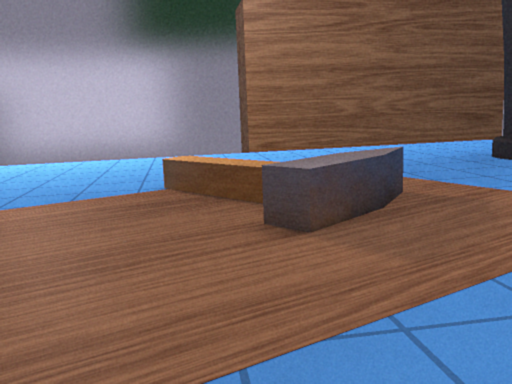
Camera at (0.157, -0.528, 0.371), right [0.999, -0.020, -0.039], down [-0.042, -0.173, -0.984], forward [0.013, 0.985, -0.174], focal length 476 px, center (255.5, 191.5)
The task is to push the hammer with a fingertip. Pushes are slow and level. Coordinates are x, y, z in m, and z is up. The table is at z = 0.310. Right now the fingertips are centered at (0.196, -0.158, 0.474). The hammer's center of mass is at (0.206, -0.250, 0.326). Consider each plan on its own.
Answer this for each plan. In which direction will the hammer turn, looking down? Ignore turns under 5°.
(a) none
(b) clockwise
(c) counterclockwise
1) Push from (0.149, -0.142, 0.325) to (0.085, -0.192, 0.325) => c
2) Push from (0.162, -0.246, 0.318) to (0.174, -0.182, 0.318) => b
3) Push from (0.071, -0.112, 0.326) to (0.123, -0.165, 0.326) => a
